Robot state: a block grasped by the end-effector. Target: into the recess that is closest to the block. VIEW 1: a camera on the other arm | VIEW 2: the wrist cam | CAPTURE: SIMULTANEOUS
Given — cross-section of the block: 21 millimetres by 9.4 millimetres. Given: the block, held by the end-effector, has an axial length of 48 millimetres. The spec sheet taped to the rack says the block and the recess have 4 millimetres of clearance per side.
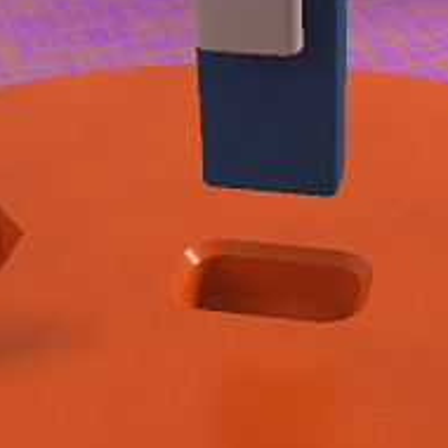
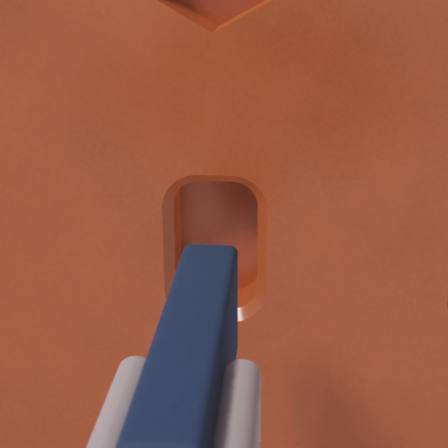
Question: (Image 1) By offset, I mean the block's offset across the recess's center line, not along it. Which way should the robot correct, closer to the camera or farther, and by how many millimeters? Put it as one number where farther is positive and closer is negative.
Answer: +2.0 mm
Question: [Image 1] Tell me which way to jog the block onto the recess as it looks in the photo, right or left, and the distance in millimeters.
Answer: Left, 0.8 millimeters
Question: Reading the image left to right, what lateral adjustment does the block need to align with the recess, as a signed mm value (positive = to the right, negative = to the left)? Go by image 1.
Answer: -0.8 mm
